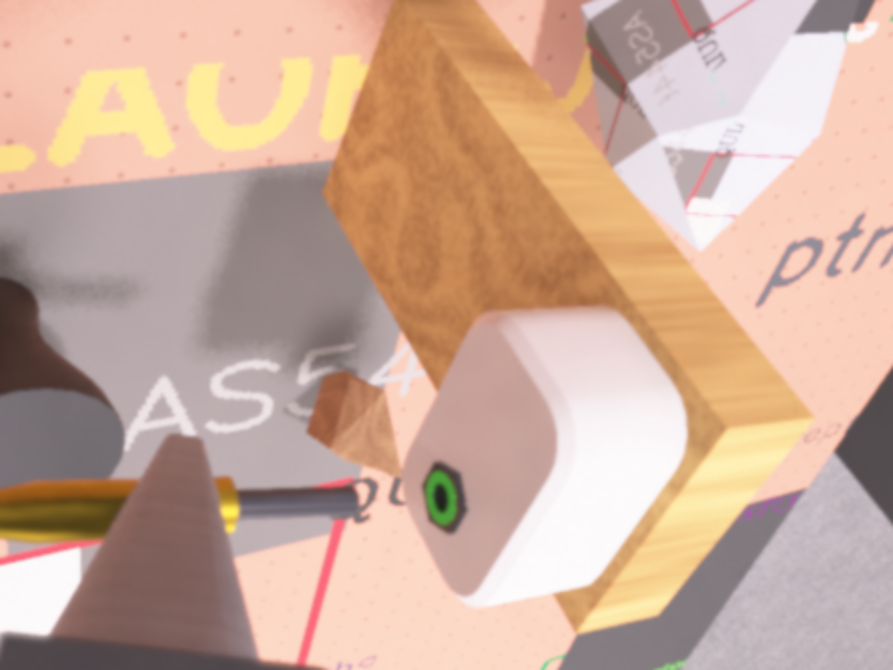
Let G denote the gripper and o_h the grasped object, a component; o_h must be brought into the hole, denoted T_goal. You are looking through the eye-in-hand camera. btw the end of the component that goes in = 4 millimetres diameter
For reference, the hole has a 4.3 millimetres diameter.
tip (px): (355, 500)
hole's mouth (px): (440, 498)
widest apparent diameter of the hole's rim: 31 px
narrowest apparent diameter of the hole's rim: 16 px
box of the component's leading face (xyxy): [351, 489, 360, 510]
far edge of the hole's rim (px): (432, 499)
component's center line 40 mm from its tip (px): (50, 511)
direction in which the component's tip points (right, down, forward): [0.87, 0.03, 0.49]
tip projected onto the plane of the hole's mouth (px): (443, 487)

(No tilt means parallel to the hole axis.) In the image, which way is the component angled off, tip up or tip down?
Tip down

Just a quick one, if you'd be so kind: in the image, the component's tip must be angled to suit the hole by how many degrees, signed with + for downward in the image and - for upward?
-5°

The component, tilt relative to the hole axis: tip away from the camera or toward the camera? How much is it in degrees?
toward, 2 degrees

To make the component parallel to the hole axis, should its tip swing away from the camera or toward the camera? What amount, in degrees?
away, 2 degrees

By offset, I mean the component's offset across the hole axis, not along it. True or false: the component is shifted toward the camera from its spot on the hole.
True

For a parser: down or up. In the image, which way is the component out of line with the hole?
up

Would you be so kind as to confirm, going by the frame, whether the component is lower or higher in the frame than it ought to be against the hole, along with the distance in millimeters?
Higher, 1.4 mm
